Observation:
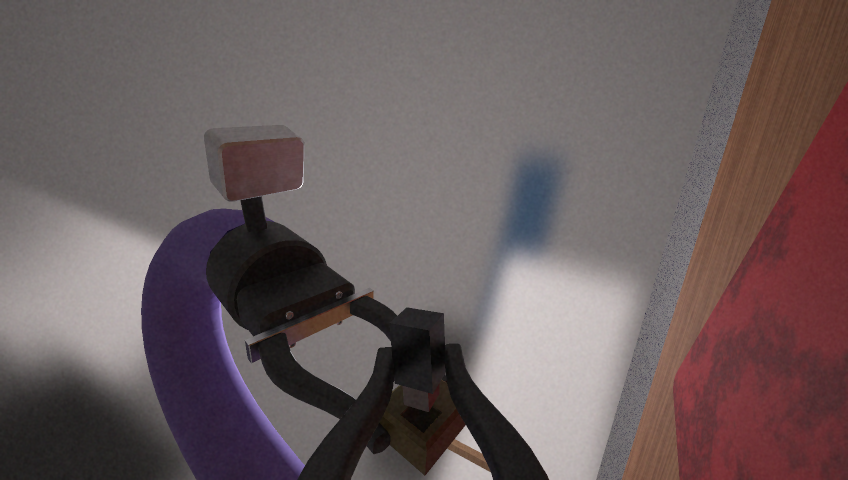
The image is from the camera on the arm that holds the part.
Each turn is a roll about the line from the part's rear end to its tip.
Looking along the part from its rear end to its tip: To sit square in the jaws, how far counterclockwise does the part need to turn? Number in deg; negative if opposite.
26
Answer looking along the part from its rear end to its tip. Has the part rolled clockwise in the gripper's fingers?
yes
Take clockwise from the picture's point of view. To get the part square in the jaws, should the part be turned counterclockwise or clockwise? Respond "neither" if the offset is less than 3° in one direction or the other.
counterclockwise
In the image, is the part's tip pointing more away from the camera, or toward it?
away
